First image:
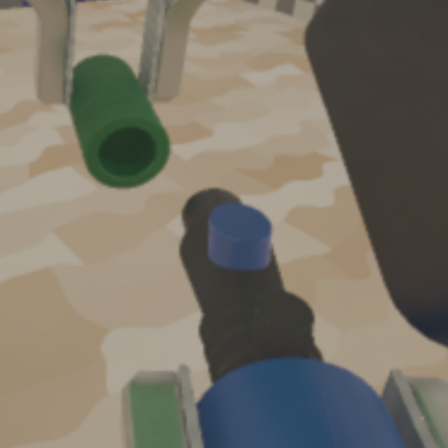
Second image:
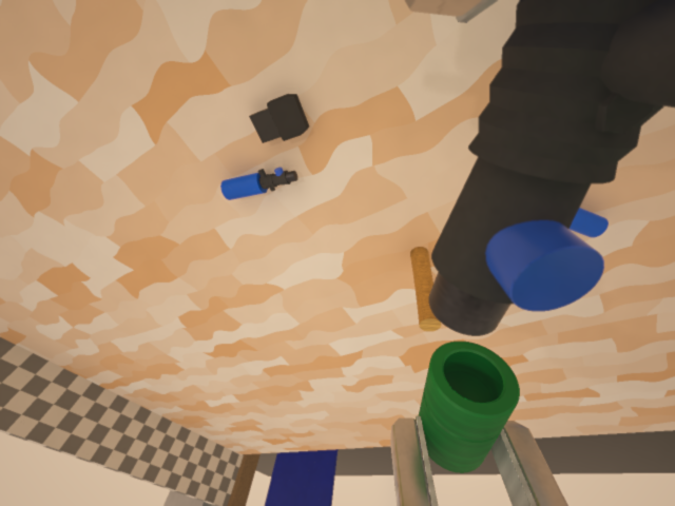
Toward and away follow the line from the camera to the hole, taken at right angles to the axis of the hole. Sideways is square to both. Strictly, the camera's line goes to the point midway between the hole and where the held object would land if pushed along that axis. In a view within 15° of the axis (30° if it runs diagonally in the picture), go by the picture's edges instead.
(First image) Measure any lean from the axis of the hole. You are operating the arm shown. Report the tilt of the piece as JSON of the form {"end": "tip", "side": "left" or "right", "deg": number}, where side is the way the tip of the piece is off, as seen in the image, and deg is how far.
{"end": "tip", "side": "right", "deg": 7}
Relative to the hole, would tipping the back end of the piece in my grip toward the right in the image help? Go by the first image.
Yes
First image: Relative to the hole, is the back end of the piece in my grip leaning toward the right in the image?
No
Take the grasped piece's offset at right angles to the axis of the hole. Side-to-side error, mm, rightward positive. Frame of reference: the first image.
7.5 mm
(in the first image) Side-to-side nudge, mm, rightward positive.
-7.5 mm
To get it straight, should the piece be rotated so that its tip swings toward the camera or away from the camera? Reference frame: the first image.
Toward the camera
